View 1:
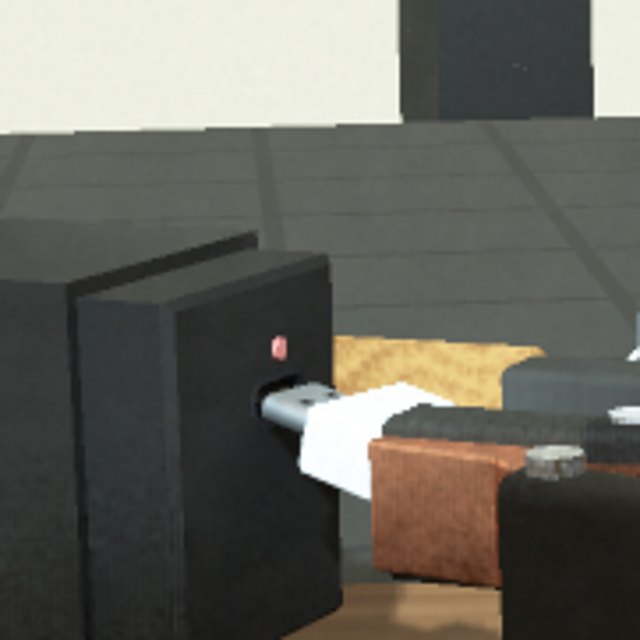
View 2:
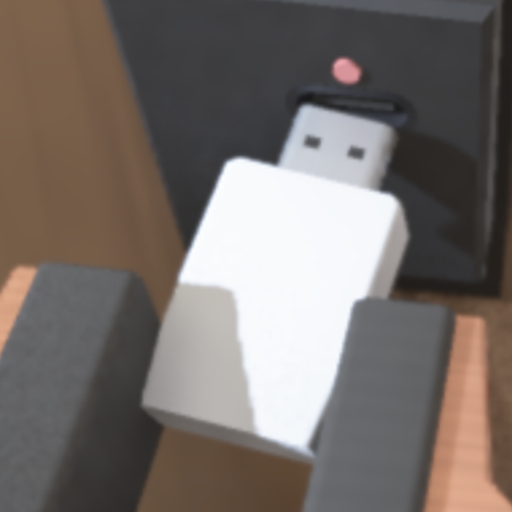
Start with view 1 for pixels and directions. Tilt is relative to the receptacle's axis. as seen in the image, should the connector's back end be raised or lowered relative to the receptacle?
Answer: it should be raised.

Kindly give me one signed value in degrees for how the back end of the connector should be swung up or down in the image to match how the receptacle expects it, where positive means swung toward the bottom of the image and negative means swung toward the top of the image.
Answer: -15°

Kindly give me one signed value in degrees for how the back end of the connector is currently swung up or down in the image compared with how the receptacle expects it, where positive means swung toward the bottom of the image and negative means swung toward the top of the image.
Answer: +15°

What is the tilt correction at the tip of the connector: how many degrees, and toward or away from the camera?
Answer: 7° toward the camera
